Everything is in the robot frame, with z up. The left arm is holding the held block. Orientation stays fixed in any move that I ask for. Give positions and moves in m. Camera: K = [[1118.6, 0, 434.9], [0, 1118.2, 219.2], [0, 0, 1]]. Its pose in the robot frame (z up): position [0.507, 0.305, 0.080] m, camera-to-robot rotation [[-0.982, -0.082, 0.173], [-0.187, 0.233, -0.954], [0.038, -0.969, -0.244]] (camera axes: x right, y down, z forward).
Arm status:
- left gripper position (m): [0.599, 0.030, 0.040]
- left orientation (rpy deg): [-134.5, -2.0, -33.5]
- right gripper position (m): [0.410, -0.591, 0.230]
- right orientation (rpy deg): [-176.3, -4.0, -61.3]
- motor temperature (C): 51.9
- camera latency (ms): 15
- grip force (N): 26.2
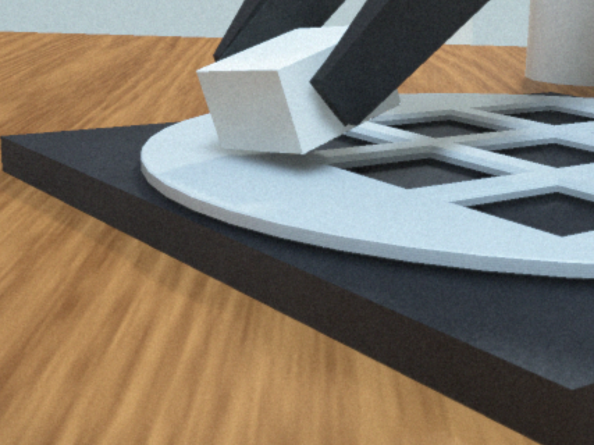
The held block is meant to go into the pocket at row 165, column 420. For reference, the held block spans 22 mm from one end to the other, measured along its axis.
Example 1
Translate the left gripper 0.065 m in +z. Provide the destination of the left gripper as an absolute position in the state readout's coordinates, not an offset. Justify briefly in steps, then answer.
Now at [0.599, 0.030, 0.040]
Move by [0.000, 0.000, 0.065]
x: 0.599 + 0.000 = 0.599
y: 0.030 + 0.000 = 0.030
z: 0.040 + 0.065 = 0.105
So: [0.599, 0.030, 0.105]
